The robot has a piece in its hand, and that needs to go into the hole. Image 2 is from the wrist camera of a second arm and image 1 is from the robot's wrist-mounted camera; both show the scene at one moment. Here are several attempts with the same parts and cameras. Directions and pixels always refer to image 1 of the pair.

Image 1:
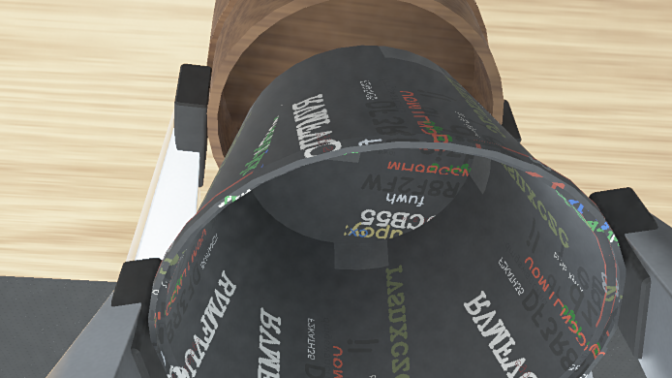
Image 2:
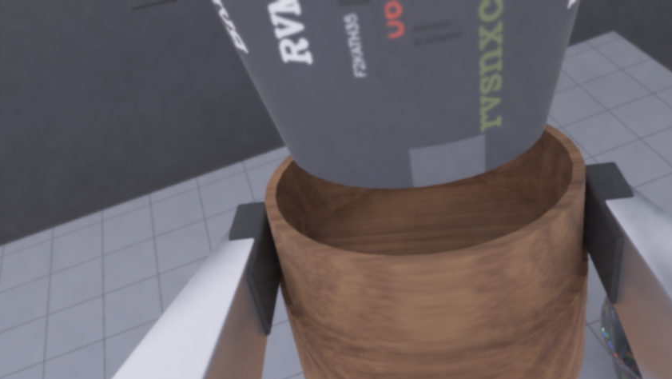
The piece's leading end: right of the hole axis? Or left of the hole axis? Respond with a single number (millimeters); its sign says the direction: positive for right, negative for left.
0.0
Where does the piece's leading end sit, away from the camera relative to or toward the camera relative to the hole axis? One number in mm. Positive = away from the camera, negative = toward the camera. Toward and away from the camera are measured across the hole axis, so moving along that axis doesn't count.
0.0
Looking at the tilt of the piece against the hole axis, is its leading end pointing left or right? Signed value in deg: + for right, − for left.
0.0
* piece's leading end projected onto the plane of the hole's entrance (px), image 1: (355, 128)
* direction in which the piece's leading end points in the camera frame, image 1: [-0.03, -0.68, 0.74]

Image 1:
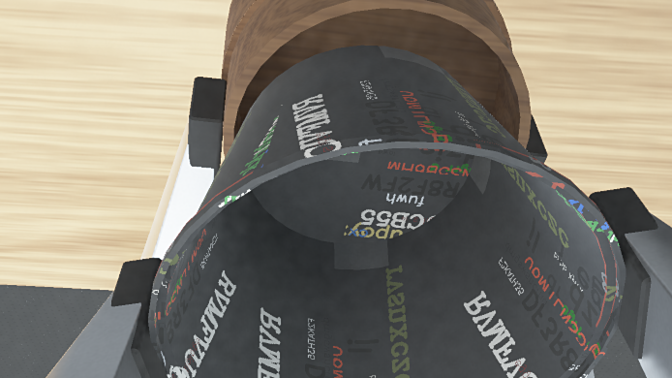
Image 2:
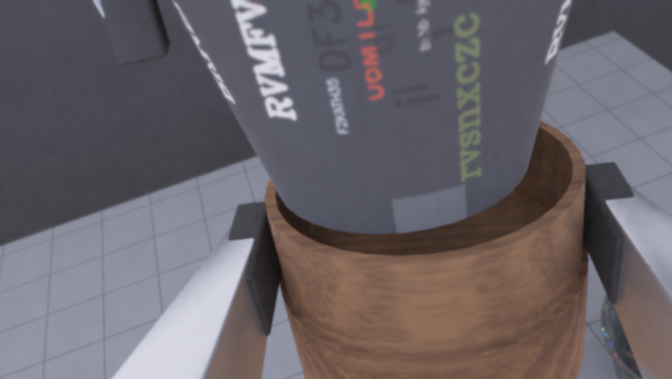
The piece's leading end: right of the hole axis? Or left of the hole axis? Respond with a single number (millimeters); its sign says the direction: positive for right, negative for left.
-4.2
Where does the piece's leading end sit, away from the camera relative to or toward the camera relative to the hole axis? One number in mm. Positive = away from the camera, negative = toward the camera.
0.2
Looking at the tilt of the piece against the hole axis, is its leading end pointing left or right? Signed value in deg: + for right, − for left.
0.1
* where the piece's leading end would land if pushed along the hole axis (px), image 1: (357, 148)
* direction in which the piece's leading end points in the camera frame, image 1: [-0.03, -0.68, 0.74]

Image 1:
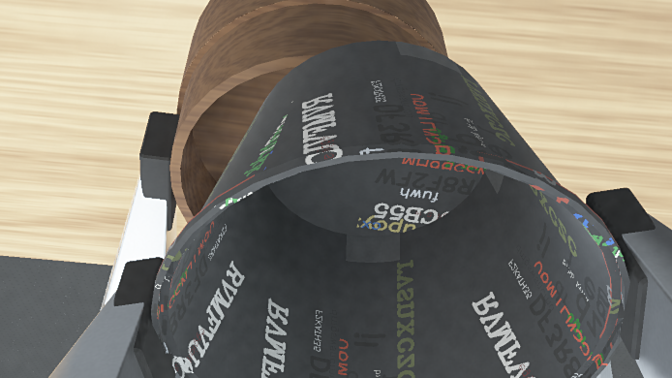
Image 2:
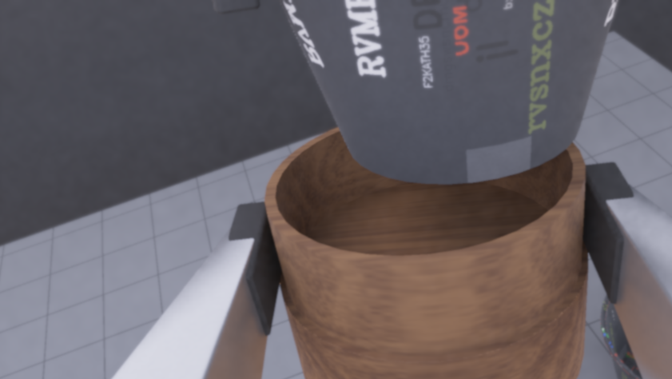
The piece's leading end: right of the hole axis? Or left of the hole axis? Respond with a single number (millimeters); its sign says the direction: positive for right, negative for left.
13.4
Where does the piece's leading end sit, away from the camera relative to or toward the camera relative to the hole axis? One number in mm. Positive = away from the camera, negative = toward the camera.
-11.7
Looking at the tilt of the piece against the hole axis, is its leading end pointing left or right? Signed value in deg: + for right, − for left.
0.6
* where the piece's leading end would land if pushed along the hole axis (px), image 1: (373, 143)
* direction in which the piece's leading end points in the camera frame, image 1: [0.03, -0.71, 0.71]

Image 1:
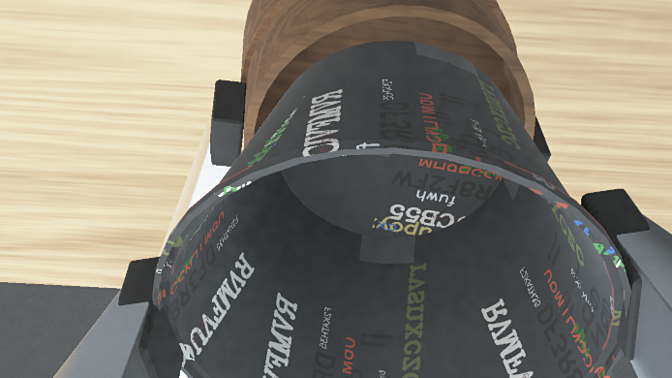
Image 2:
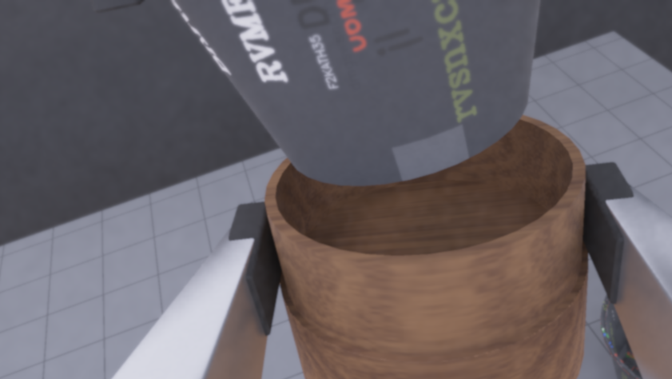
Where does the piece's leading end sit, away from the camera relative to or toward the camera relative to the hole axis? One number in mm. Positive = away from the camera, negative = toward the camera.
-6.1
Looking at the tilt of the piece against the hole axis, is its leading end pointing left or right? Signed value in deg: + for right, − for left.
8.2
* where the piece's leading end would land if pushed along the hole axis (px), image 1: (385, 123)
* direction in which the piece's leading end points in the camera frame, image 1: [0.11, -0.70, 0.71]
